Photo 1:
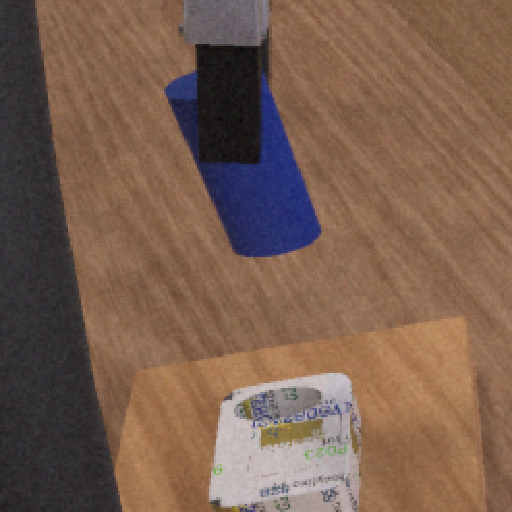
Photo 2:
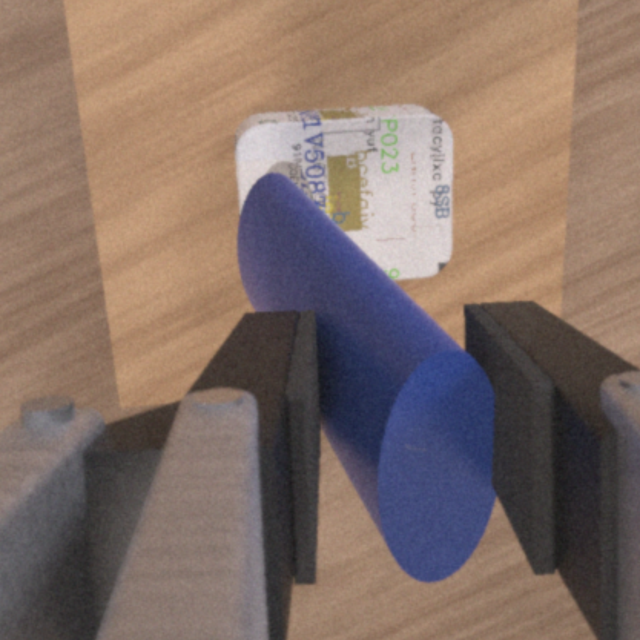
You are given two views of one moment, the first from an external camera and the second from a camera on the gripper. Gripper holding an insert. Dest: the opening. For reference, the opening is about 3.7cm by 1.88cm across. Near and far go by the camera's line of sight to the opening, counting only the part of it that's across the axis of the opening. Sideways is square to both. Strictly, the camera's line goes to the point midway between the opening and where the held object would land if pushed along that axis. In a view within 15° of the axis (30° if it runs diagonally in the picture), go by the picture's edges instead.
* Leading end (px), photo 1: (277, 239)
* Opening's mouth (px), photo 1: (278, 403)
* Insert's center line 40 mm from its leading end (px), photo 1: (248, 168)
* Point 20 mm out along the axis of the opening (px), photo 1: (267, 367)
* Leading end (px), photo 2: (276, 250)
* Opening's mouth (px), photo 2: (286, 217)
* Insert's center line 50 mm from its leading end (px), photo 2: (352, 353)
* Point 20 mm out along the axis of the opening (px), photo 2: (292, 237)
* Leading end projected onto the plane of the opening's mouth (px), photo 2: (258, 170)
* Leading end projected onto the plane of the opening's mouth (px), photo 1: (317, 384)

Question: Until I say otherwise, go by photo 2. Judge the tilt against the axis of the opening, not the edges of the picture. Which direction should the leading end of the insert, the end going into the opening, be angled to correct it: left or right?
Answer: right

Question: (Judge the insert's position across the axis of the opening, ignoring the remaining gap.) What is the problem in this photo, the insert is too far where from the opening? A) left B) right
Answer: A

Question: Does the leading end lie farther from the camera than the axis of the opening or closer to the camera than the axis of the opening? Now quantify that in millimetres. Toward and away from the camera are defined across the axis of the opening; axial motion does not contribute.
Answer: Closer, 17.2 mm

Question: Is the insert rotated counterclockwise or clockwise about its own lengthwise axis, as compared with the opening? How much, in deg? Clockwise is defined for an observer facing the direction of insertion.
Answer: 0.0°

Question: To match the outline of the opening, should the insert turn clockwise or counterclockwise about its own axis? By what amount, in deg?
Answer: 0.0°

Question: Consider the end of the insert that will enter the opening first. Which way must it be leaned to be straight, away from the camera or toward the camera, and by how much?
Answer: Away from the camera, 4.3°

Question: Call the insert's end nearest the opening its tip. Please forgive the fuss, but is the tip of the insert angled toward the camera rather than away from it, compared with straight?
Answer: Yes

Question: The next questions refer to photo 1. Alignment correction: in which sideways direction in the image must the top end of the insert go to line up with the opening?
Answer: Right

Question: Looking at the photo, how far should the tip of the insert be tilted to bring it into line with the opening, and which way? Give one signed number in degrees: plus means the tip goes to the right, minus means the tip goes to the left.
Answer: -4.7°
